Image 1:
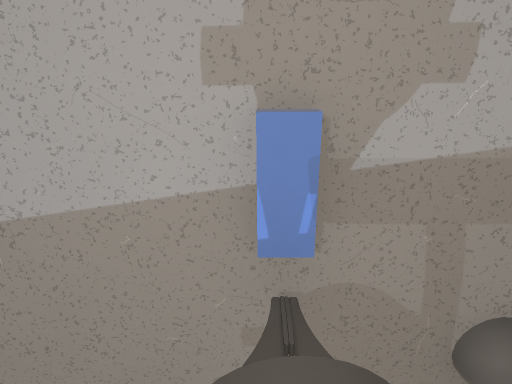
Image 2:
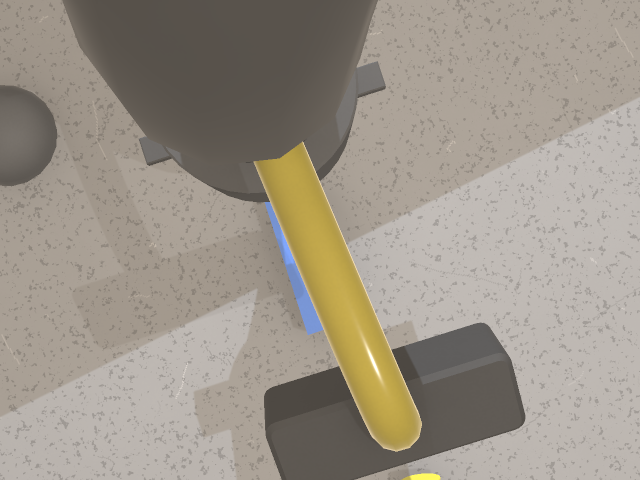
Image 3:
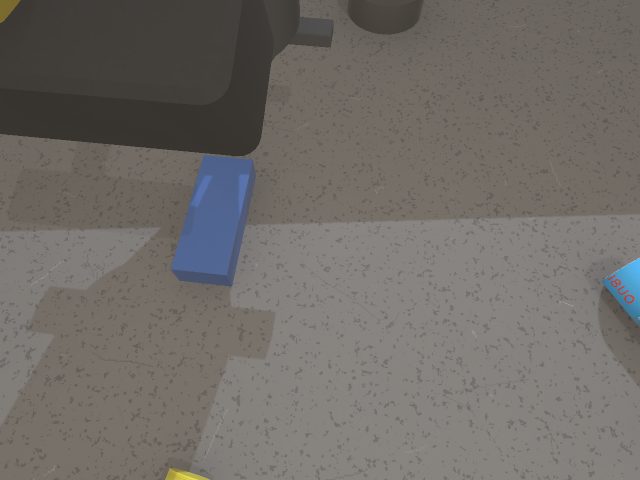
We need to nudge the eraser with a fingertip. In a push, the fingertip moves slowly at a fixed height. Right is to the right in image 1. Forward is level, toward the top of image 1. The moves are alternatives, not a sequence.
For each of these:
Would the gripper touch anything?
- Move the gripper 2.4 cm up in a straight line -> No.
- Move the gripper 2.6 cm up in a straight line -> No.
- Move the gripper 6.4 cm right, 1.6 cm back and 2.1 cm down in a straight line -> Yes.
